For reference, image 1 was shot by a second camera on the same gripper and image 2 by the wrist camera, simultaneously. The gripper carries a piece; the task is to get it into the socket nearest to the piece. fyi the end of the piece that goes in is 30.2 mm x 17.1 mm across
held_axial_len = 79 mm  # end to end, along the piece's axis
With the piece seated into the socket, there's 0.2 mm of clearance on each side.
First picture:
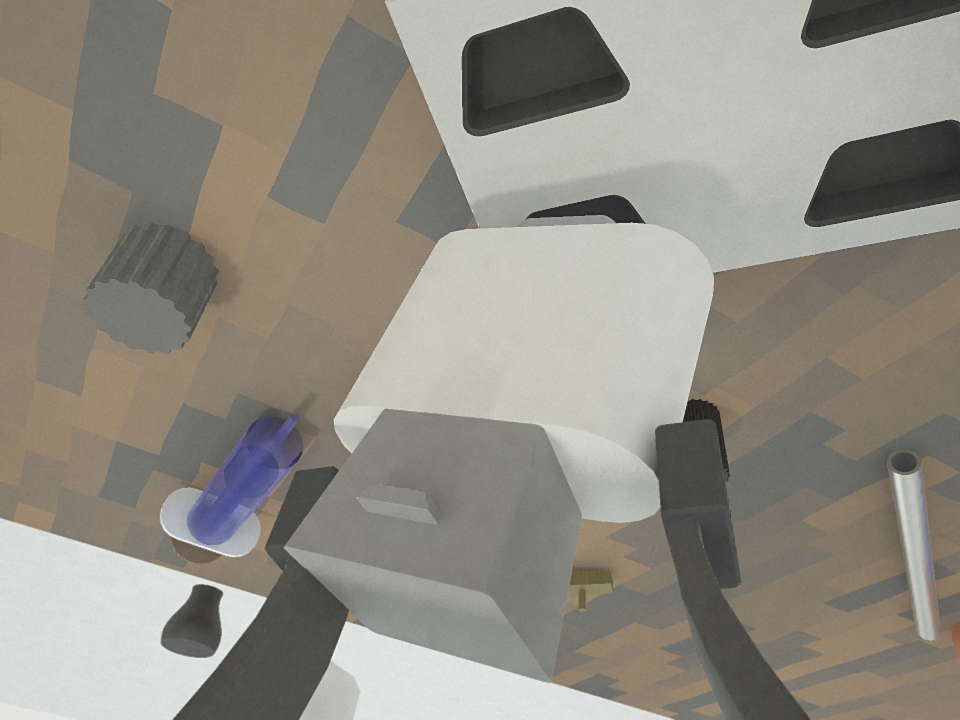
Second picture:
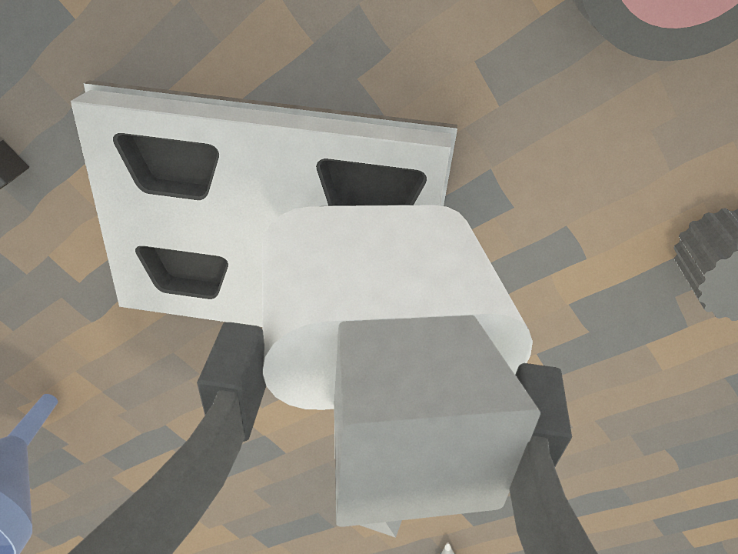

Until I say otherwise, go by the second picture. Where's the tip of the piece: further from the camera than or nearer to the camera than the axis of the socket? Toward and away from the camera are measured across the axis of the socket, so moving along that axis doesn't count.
Further
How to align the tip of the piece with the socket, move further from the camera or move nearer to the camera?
Nearer
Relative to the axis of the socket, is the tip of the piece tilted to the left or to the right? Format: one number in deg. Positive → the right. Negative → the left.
-16
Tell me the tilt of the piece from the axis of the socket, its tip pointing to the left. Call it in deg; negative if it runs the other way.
16
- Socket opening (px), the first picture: x=582, y=238
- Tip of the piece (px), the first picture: x=574, y=248
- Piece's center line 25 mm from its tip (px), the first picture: x=536, y=337
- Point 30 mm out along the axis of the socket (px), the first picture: x=583, y=337
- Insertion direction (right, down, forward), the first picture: [0.09, -0.74, 0.66]
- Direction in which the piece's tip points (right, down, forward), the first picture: [0.35, -0.75, 0.56]
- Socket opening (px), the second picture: x=369, y=194
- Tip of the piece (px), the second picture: x=364, y=230
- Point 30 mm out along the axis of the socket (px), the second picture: x=355, y=248
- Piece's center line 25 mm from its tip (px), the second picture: x=379, y=283
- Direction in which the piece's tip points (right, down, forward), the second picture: [-0.15, -0.60, 0.78]
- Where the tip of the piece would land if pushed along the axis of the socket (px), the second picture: x=368, y=212
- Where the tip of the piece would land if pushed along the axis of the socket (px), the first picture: x=574, y=216
